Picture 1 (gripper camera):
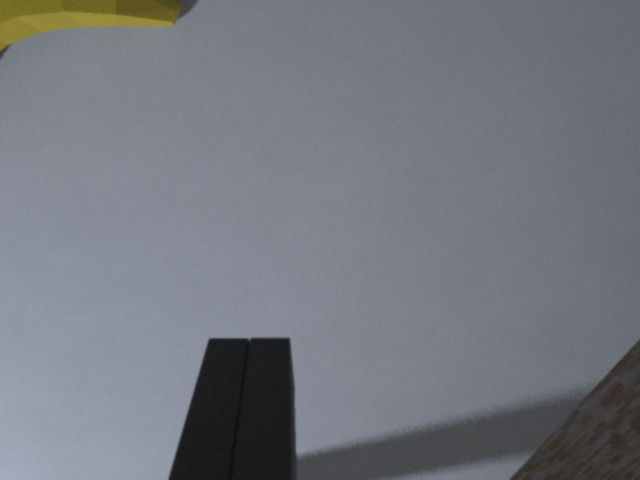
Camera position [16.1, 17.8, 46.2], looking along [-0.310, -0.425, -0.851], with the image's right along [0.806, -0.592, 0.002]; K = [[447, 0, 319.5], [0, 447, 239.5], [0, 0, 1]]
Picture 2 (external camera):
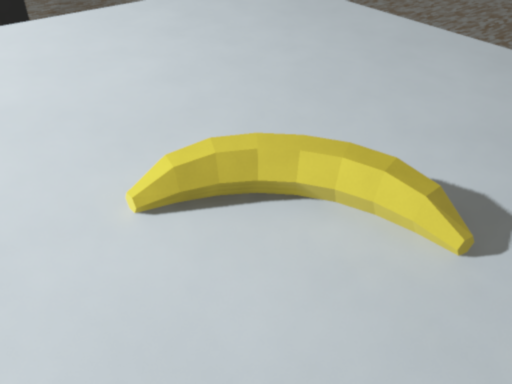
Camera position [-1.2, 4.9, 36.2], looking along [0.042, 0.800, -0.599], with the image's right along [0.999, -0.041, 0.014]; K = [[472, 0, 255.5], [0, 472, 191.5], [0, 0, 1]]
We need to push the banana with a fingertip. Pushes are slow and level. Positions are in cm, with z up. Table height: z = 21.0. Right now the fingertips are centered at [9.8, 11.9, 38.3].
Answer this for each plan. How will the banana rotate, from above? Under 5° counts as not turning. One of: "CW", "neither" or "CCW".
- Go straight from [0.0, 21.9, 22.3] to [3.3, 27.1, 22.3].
CW
